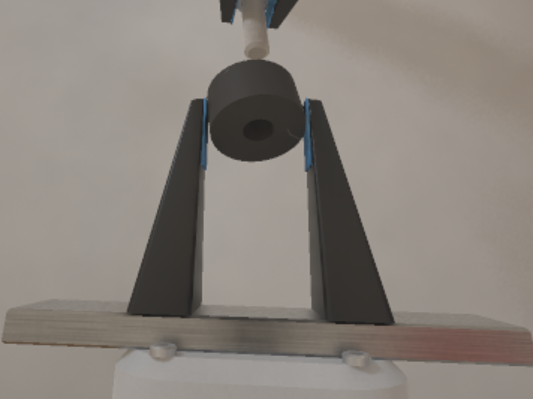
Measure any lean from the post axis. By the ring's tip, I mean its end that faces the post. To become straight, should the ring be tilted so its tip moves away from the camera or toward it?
It should be tilted so its tip moves toward the camera.
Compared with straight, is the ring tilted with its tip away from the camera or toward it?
It's tilted with its tip away from the camera.
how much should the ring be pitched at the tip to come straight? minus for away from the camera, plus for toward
+3°
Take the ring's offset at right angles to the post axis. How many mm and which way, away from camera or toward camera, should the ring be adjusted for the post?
2.2 mm toward the camera.
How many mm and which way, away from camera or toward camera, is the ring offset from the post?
2.2 mm away from the camera.
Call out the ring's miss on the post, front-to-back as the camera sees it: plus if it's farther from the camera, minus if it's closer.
+2.2 mm
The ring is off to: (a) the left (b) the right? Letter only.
a
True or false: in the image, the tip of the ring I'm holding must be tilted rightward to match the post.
True
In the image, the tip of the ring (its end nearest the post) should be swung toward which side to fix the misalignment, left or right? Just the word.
right
